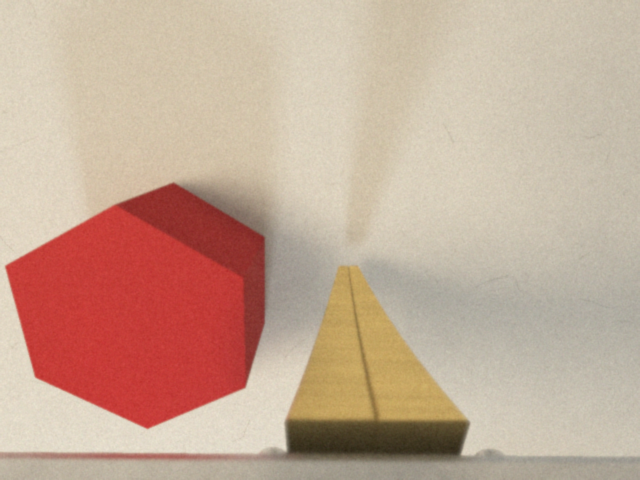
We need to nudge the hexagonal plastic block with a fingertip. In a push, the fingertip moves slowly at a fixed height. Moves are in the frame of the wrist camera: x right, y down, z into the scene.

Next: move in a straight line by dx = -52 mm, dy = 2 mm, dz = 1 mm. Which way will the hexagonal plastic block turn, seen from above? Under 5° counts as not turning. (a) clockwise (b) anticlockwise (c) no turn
c
